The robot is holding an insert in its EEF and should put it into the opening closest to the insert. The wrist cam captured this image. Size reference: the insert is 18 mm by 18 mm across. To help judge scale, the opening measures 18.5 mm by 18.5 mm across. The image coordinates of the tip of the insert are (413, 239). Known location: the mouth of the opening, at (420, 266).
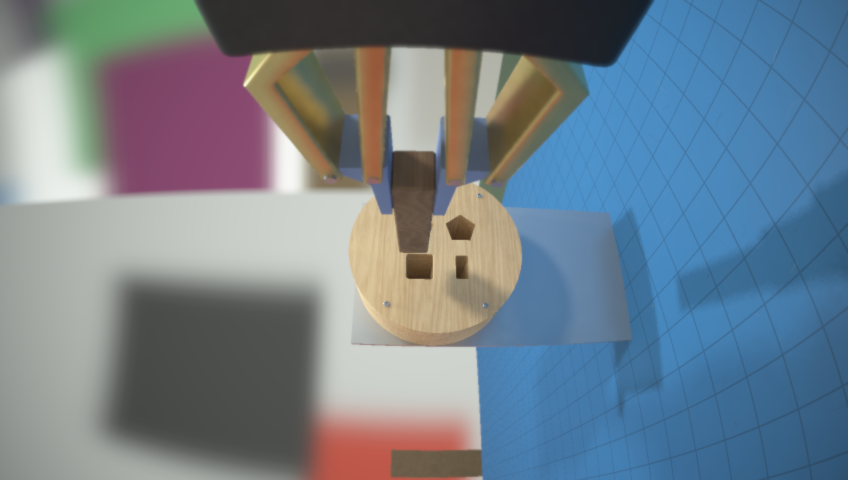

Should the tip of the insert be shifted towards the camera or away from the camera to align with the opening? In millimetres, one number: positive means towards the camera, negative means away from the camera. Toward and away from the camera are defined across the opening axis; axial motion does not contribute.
6.2
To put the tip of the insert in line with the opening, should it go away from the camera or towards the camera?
Towards
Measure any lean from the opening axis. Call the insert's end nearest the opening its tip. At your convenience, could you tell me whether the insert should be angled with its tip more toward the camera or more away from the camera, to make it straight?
Toward
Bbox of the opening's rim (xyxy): [406, 253, 433, 279]
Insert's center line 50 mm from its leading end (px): (413, 209)
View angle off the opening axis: 22°
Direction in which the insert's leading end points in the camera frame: [-0.01, 0.27, 0.96]
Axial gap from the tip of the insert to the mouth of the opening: 28.3 mm
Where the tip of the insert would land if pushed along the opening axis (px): (413, 257)
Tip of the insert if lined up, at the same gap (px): (421, 249)
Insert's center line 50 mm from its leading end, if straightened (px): (415, 196)
